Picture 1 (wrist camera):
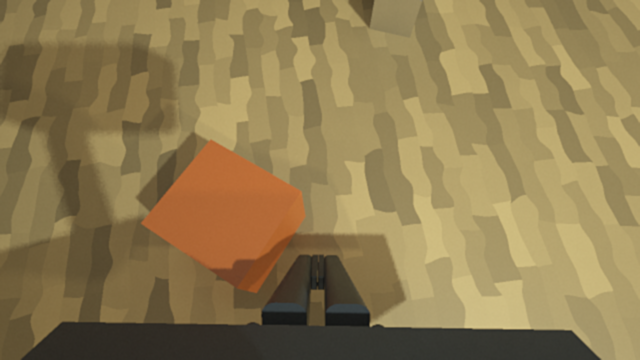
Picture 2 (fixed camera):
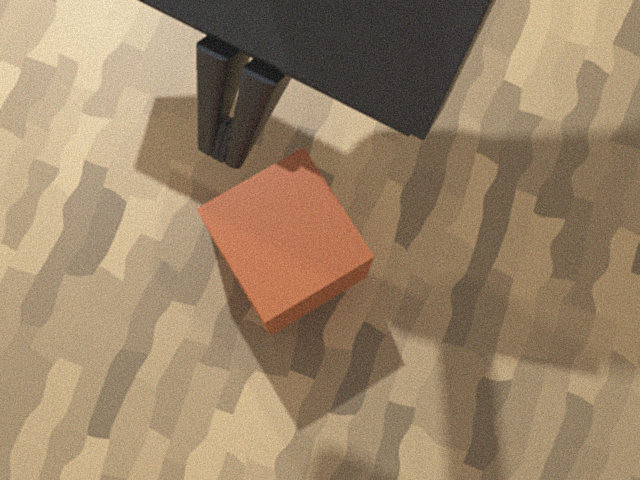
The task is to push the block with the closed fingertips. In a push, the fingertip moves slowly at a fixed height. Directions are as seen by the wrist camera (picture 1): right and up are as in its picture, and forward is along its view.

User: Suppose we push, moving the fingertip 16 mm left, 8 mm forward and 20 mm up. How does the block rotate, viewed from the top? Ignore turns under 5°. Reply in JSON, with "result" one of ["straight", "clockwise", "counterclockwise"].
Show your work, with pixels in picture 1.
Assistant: The push goes from [318, 260] to [284, 213].
In picture 1, it goes mostly up.
The center of mass is at [234, 219].
The push's line passes right of the center of mass.
Pushing up, right of the center of mass, turns it counterclockwise.
Answer: {"result": "counterclockwise"}
